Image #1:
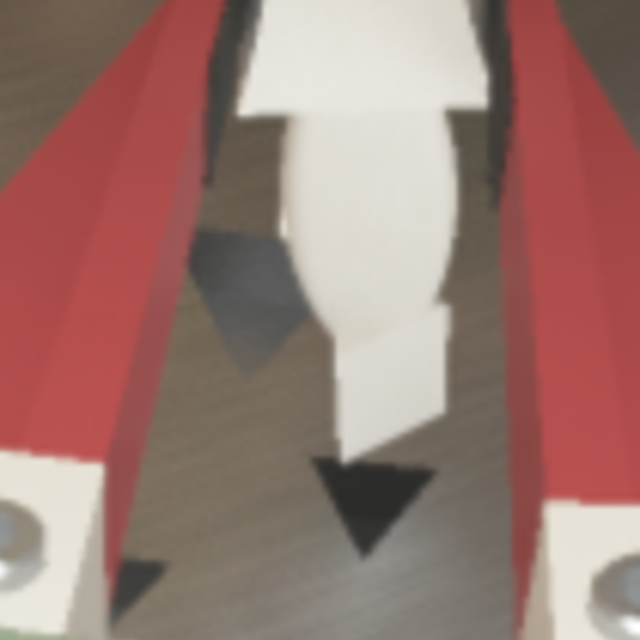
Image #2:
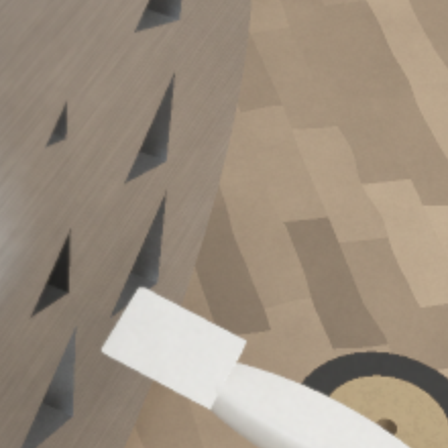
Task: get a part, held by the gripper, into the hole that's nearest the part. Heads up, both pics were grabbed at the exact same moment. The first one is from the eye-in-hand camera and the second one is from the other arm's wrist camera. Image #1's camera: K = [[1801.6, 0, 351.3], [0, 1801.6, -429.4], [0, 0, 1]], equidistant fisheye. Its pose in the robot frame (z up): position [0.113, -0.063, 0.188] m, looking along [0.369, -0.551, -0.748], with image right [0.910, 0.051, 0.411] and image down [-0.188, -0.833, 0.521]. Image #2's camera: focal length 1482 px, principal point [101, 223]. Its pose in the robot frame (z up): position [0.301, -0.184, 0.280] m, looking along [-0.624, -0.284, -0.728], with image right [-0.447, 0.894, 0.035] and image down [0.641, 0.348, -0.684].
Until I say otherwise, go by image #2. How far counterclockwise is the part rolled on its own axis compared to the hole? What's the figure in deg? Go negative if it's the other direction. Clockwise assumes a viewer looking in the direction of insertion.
-23.2

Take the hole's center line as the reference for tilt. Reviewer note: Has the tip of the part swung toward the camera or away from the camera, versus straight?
The tip has swung 8.0° toward the camera.

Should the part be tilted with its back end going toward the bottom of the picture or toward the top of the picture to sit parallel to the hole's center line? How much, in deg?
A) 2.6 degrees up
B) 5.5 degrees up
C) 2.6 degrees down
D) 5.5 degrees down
B

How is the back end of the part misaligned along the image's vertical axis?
Tilted down

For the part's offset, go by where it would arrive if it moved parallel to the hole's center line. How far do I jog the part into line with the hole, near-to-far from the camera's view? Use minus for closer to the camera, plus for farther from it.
-2 mm

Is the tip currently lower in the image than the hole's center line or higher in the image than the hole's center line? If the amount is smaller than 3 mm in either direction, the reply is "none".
Lower

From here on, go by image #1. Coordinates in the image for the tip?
[375, 416]

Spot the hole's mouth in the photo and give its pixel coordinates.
[370, 495]

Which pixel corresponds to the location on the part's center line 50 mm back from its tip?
[365, 88]

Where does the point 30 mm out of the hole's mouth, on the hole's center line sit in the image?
[388, 365]

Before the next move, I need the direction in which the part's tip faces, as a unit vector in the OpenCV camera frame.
[0.03, 0.91, 0.42]

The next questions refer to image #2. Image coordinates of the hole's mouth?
[56, 279]

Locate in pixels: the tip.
[116, 329]

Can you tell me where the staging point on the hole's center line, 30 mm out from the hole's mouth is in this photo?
[231, 350]

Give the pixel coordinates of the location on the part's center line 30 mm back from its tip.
[288, 420]

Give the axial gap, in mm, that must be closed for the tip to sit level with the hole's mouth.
12 mm

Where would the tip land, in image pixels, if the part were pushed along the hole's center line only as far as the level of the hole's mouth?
[51, 303]

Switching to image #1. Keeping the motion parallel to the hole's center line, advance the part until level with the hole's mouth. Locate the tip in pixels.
[369, 463]

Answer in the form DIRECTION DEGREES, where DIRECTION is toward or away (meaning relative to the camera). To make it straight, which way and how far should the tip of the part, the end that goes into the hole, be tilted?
away 8.1
